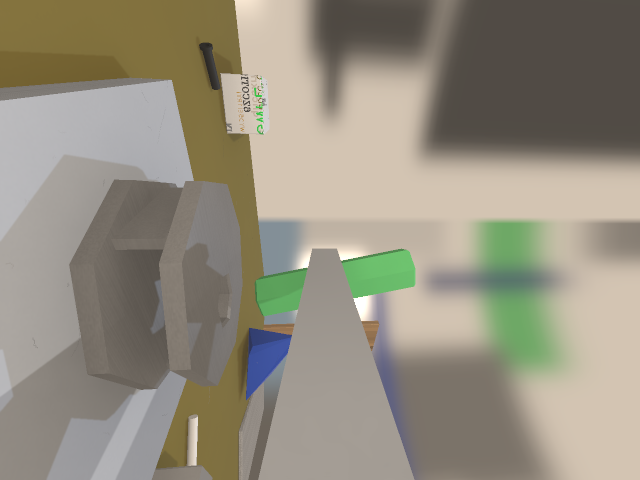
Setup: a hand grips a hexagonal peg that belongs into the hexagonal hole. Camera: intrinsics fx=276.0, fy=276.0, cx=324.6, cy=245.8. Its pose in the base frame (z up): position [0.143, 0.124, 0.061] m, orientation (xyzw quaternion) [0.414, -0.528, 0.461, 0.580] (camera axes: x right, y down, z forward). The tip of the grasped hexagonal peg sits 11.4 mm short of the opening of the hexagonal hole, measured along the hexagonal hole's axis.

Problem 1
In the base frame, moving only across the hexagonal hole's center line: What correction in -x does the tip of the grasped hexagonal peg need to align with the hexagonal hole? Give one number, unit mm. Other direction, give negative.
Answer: -0.8
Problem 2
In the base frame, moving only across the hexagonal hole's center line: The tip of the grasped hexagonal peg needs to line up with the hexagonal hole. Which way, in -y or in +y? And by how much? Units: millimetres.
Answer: 4.1 mm +y
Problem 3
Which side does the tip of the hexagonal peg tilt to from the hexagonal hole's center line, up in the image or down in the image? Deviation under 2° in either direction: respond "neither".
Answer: down
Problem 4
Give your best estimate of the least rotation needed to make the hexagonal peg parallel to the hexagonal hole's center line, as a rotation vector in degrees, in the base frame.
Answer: [4, -12, 0]
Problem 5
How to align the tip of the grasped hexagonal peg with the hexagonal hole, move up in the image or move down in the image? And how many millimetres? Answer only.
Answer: 0.9 mm down
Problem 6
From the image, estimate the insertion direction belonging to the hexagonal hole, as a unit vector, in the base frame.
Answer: [0.00, 0.00, -1.00]
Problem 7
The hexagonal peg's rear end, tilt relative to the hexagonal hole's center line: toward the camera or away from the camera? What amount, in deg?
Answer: 8° toward
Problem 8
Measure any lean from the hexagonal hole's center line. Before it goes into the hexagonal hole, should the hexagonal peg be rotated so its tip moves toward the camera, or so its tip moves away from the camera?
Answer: It should be rotated so its tip moves toward the camera.
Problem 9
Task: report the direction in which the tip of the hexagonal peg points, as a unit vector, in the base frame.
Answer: [-0.21, -0.06, -0.98]
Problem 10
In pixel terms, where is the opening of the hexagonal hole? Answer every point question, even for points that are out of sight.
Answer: (225, 299)
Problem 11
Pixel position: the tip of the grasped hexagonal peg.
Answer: (260, 296)
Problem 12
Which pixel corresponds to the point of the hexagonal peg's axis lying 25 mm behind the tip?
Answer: (326, 283)
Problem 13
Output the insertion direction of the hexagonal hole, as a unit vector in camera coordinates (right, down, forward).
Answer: [-1.00, 0.01, -0.10]
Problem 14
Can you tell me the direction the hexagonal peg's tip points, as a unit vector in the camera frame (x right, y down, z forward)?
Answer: [-0.98, 0.20, 0.01]
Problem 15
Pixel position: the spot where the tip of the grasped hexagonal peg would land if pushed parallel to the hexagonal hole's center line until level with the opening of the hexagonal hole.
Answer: (228, 297)
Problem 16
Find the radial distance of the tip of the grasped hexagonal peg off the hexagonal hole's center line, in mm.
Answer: 4.1
